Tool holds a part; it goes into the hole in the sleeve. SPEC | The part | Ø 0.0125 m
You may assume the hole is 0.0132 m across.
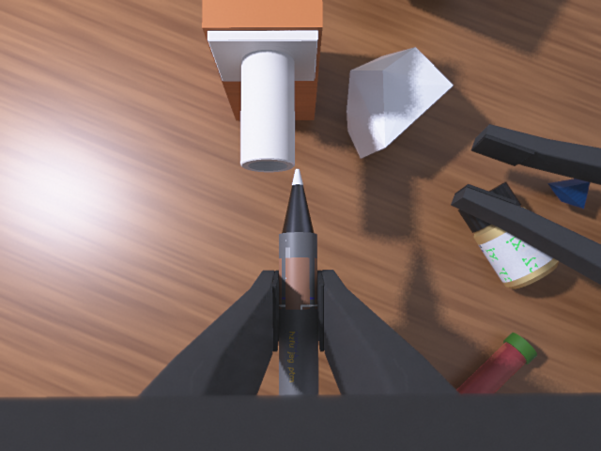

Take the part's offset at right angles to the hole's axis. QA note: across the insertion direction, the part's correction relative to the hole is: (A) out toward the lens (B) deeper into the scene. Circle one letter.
B
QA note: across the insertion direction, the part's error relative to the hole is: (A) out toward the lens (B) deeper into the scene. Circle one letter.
A
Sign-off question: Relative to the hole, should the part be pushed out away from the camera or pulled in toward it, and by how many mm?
Out away from the camera, 2.7 mm
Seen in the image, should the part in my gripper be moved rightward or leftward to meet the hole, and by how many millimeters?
Leftward, 9.9 mm
